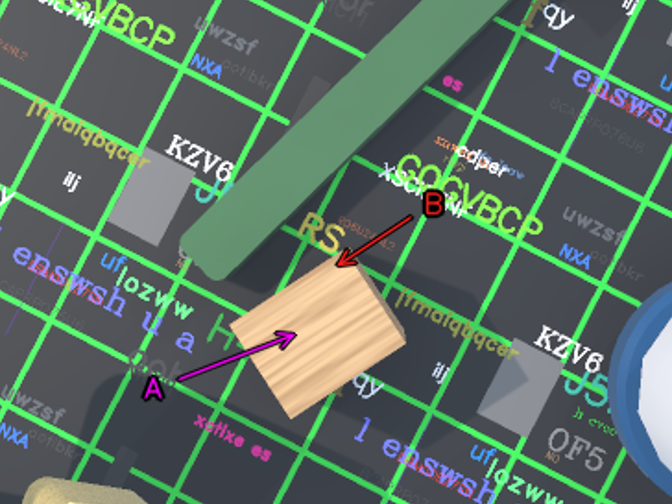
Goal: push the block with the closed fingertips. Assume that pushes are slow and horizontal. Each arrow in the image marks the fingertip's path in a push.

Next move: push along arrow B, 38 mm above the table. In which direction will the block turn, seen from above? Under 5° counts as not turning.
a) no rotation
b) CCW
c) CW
b
